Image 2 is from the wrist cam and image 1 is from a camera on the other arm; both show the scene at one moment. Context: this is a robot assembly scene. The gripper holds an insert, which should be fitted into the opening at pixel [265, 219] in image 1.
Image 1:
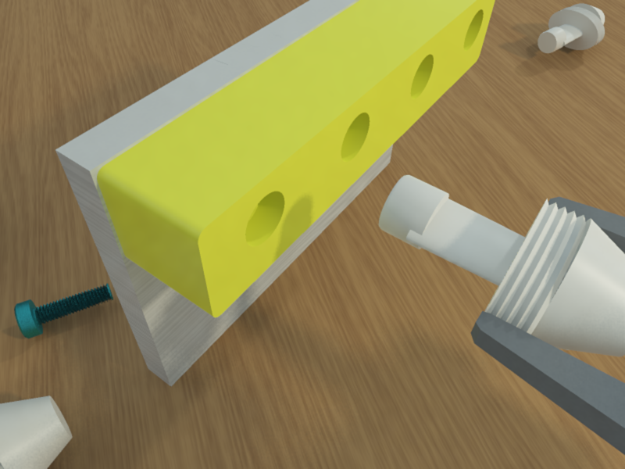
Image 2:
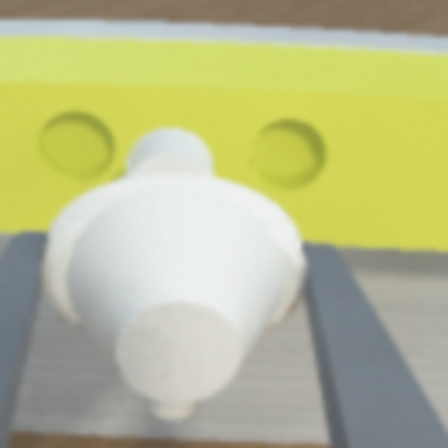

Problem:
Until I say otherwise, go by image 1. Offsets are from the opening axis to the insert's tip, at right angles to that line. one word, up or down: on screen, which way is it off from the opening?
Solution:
up
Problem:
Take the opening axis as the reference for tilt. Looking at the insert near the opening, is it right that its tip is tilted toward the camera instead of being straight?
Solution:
Yes
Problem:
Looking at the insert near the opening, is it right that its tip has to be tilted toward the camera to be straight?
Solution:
No
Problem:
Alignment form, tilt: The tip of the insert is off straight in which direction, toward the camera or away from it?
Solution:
The tip is off straight by 3° toward the camera.
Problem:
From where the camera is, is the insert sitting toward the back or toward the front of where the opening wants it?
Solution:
back
